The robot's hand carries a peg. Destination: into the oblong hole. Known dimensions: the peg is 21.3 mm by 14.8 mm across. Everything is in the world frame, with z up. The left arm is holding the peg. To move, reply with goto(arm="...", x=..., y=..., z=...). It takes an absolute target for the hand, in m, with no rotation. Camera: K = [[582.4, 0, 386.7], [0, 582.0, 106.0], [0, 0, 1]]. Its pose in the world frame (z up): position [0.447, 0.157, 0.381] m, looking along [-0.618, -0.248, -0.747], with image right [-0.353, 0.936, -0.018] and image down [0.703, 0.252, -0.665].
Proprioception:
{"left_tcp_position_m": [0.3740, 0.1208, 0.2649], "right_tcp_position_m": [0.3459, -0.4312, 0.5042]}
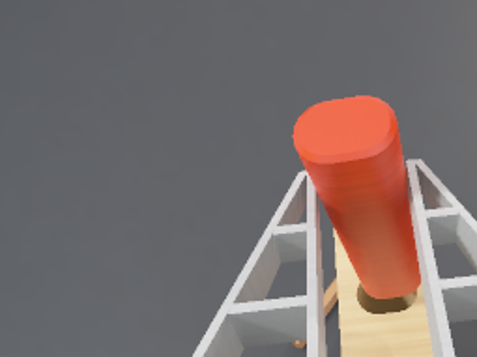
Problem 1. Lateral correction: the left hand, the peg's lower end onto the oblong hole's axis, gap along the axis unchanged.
goto(arm="left", x=0.3747, y=0.1189, z=0.2649)
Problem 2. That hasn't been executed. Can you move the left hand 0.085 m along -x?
goto(arm="left", x=0.2890, y=0.1208, z=0.2649)
